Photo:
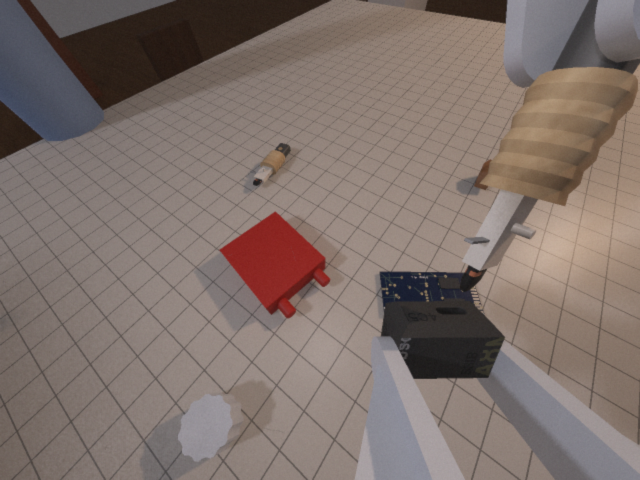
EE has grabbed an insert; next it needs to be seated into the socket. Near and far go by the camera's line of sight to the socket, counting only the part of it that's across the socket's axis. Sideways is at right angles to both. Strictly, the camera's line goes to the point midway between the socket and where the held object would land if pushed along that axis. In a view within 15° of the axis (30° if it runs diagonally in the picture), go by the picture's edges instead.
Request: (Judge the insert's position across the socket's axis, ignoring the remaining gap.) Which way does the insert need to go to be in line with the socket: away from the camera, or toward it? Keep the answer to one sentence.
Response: It needs to go away from the camera.
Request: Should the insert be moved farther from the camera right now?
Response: Yes
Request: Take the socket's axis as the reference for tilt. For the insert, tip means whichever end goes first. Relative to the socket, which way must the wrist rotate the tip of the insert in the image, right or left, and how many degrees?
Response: Right, 10.7 degrees
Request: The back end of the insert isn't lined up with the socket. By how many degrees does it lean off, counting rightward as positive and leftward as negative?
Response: +10.7°
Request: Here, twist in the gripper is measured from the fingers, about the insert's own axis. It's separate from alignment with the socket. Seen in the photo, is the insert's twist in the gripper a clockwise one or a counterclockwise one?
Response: It's a counterclockwise twist.
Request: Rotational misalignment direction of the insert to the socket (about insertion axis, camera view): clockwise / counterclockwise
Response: counterclockwise
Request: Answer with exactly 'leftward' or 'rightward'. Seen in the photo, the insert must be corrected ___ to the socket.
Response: leftward
